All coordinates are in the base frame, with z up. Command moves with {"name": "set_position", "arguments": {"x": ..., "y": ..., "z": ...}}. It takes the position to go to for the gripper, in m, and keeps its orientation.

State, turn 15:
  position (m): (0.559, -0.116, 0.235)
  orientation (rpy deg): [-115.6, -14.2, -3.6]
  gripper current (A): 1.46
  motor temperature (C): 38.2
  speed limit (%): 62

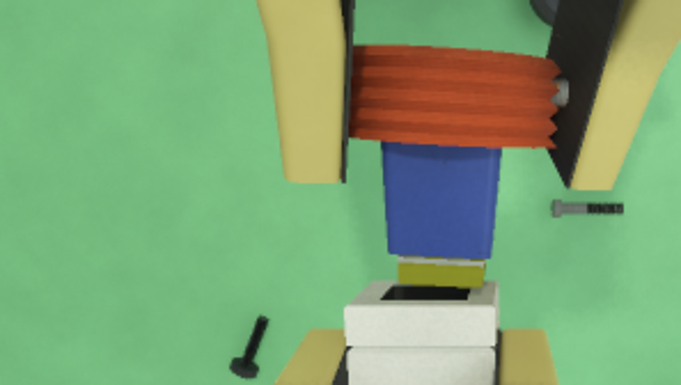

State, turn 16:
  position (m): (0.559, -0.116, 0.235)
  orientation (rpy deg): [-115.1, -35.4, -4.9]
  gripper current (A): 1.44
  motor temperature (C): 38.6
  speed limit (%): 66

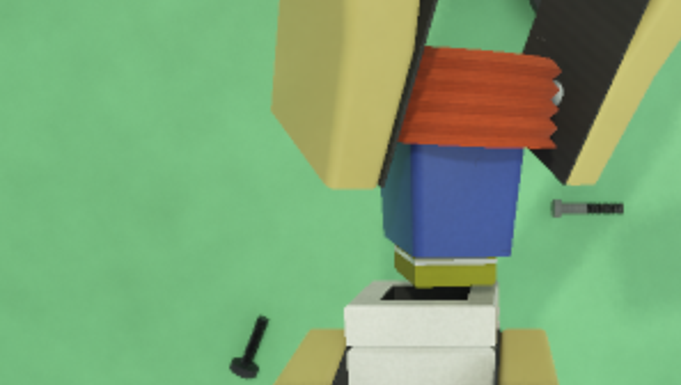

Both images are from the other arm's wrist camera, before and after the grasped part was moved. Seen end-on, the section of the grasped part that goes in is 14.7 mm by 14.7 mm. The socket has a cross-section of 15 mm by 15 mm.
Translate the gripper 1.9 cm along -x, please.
{"name": "set_position", "arguments": {"x": 0.540, "y": -0.116, "z": 0.235}}
